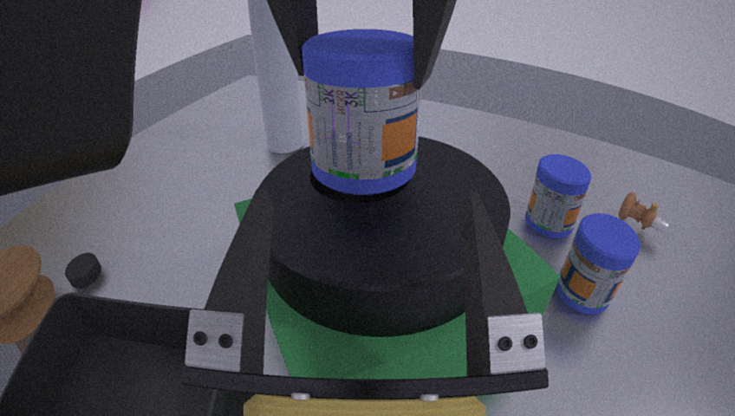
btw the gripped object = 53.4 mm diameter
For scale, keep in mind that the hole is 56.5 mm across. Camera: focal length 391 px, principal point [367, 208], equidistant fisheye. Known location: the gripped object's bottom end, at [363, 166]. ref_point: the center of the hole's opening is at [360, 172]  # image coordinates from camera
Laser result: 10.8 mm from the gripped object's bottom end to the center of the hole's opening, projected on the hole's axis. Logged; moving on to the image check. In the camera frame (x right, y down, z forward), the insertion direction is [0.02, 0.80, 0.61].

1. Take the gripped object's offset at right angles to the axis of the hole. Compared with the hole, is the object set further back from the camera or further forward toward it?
Further forward

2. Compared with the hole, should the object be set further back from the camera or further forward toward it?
Further back

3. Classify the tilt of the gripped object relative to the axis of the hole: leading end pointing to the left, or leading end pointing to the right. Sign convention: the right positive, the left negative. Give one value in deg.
-1
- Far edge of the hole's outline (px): [359, 148]
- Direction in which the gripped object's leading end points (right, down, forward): [0.00, 0.79, 0.61]
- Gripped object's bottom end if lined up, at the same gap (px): [359, 155]
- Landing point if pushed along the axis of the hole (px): [364, 184]
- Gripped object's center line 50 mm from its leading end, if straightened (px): [361, 73]
